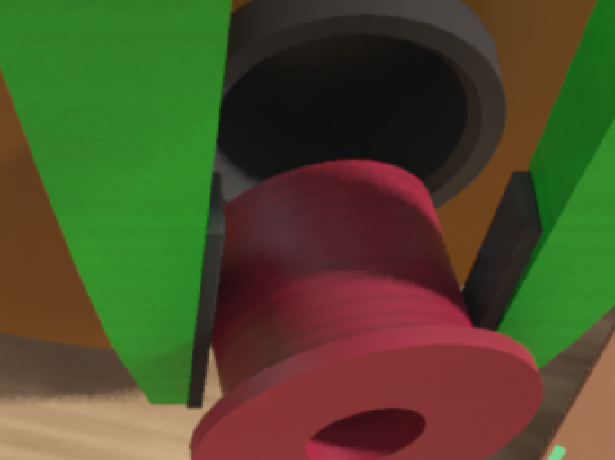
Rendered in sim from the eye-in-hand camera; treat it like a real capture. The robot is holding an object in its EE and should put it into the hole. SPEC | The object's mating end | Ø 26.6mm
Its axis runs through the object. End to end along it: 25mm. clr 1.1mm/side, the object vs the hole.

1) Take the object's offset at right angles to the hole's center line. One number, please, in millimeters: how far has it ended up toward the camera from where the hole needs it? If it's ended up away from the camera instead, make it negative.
-1.8 mm
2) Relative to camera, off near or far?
Far
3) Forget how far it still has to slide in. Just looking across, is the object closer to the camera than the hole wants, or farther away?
farther away
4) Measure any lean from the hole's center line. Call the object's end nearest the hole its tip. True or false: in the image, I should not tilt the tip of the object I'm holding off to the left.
True
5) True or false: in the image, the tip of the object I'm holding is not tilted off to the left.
False
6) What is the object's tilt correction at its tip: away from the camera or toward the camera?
The tip needs 4° away from the camera.
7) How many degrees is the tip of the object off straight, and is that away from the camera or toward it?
4°, toward the camera
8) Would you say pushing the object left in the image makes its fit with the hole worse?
Yes
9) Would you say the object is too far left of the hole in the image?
Yes
